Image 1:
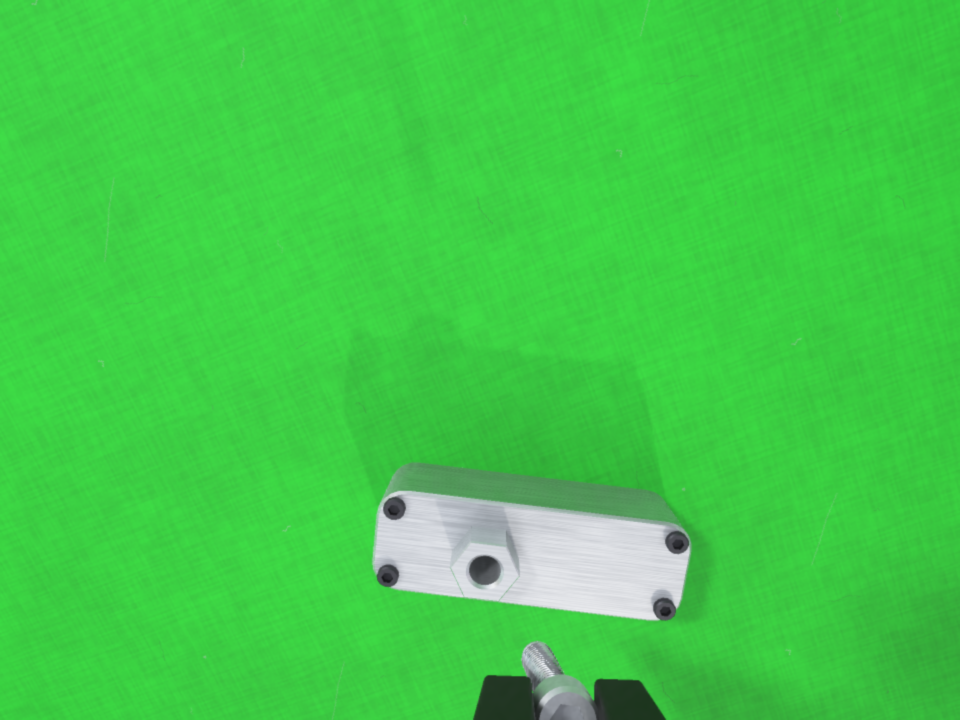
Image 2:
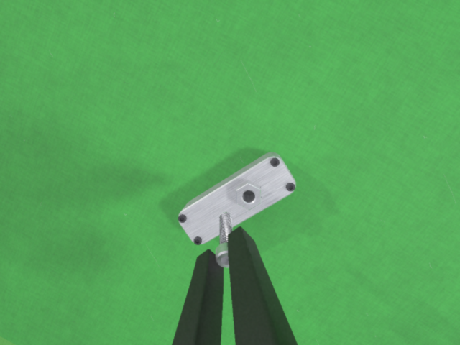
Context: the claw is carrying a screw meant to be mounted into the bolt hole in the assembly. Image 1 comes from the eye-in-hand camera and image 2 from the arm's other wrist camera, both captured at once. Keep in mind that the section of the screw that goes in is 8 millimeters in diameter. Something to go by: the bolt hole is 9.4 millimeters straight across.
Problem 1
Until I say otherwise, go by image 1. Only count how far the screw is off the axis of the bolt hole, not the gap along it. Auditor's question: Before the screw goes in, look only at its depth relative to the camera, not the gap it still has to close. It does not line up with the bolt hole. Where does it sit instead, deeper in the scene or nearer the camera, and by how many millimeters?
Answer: Deeper in the scene, 6 mm

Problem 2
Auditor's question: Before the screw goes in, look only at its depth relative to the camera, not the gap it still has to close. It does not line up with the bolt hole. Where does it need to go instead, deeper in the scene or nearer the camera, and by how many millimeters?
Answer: Nearer the camera, 6 mm

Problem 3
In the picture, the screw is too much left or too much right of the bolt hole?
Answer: Too much right

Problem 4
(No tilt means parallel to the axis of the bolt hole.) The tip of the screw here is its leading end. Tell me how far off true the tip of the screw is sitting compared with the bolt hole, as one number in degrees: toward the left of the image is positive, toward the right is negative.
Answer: 6°

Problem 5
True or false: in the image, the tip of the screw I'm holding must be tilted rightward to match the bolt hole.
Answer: True

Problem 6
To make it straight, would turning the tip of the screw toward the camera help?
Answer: Yes

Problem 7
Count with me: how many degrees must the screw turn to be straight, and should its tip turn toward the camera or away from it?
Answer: 19 degrees, toward the camera.

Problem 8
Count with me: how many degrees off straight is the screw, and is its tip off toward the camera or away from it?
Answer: 19 degrees, away from the camera.
